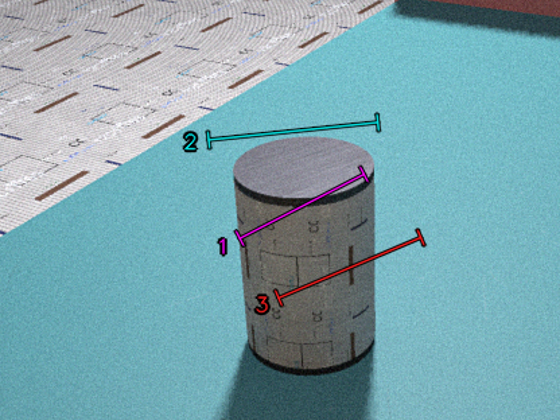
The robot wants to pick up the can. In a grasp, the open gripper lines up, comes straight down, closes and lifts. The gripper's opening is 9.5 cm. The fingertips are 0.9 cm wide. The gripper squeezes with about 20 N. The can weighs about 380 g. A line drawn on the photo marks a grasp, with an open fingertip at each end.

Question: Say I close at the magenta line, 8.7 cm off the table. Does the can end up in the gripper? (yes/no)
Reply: yes
